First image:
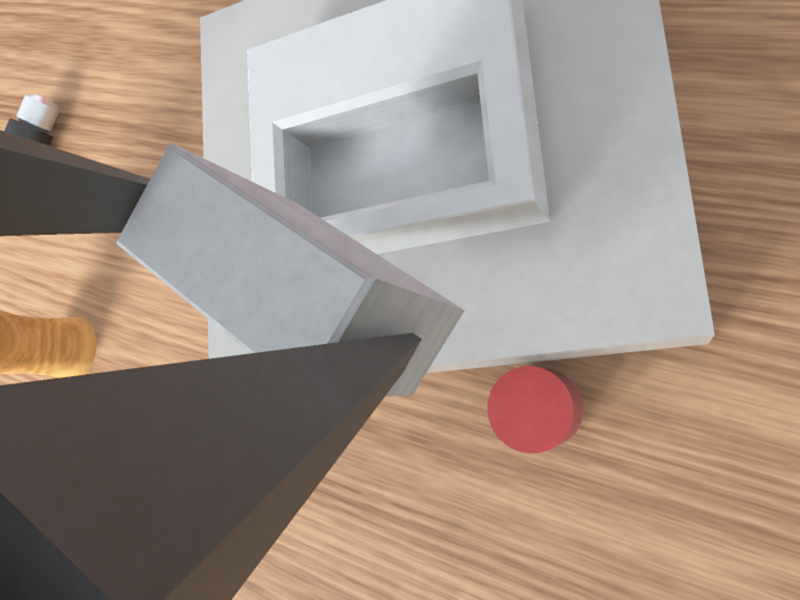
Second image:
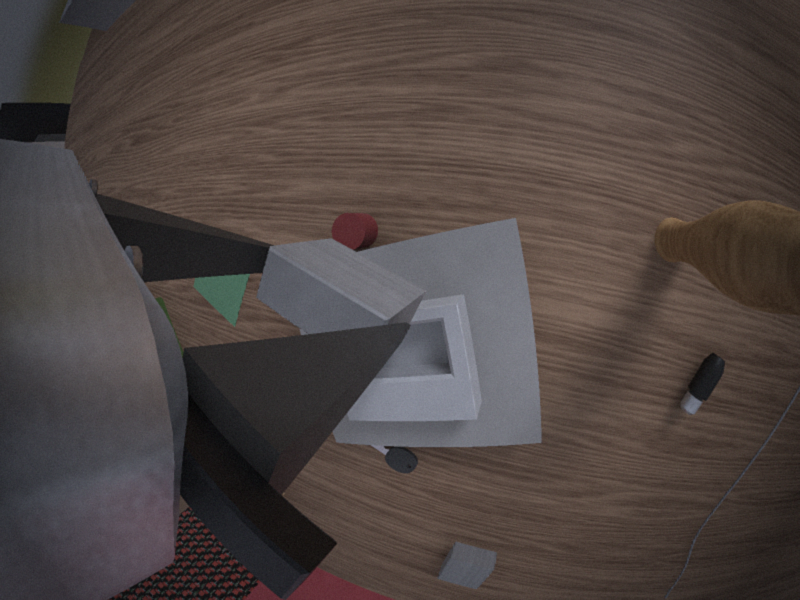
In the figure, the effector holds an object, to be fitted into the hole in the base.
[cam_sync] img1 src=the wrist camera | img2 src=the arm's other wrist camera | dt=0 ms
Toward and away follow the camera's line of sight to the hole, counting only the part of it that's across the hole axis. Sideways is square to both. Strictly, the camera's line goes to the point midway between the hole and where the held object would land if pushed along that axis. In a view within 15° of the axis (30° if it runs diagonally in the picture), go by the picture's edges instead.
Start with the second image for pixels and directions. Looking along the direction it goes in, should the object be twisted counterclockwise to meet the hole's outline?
Yes.
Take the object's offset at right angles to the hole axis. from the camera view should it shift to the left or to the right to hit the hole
to the right
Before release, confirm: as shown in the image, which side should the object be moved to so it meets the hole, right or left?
Right
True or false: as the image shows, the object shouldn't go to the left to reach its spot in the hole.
True
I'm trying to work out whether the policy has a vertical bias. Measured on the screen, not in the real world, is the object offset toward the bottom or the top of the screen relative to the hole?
Top
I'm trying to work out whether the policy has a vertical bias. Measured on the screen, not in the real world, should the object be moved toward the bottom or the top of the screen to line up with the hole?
Bottom
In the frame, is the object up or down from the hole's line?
It's up from the line in the frame.
